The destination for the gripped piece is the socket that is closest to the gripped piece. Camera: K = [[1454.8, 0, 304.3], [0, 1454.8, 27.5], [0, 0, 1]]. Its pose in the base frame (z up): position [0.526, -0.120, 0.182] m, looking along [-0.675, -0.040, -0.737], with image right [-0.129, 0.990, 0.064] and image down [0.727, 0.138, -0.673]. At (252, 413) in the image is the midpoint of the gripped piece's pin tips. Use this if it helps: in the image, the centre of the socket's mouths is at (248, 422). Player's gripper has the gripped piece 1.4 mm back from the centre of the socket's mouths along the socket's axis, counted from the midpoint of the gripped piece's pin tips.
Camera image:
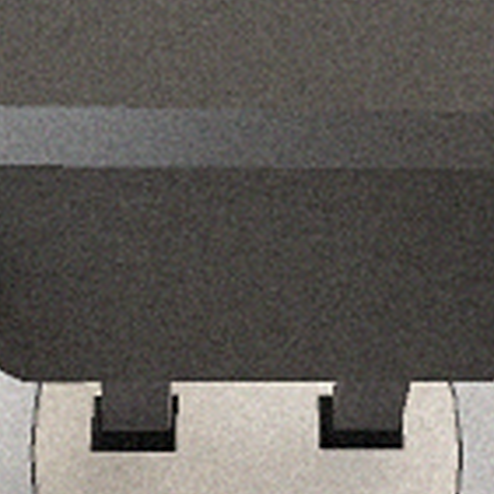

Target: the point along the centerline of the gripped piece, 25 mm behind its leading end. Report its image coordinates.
(263, 271)
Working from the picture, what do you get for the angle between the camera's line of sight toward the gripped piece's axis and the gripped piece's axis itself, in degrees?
27
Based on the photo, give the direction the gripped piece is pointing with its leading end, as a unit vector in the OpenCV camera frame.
[-0.06, 0.67, 0.74]
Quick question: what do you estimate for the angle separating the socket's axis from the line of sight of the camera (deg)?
27
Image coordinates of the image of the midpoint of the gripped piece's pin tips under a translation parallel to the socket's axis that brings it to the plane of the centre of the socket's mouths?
(252, 420)
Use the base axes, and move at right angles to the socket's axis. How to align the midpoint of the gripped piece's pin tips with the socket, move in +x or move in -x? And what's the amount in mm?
0.3 mm +x
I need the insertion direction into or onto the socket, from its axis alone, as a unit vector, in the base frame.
[0.00, 0.00, -1.00]
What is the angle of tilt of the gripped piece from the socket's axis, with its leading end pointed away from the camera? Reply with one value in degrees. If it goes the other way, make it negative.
0
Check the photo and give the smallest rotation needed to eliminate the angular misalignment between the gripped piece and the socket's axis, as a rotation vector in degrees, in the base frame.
[0, 0, 0]
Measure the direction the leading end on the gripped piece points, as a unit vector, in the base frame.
[0.00, 0.00, -1.00]
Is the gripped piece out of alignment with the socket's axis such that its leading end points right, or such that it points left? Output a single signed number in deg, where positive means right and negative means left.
0
